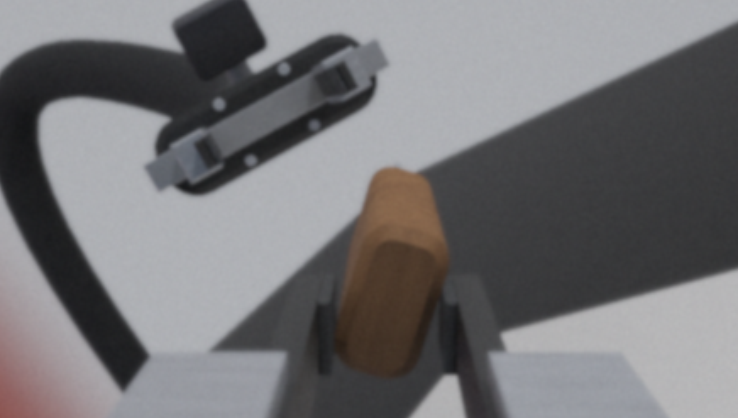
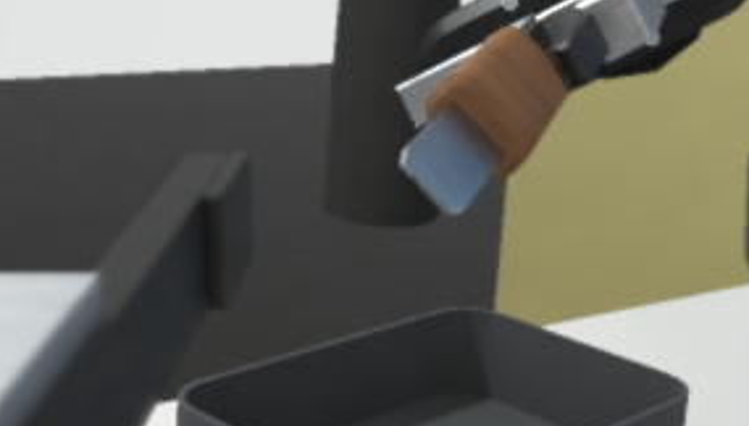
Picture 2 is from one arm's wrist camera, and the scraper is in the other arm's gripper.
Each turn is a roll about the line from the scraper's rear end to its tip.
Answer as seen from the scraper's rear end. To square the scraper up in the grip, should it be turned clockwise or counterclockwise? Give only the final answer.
counterclockwise
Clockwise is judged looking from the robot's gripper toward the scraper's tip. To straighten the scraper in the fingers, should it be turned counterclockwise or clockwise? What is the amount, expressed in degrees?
17° counterclockwise
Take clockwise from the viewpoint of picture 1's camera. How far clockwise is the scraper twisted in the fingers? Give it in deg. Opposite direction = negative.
+17
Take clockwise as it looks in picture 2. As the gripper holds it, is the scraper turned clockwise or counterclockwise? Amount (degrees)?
17° counterclockwise
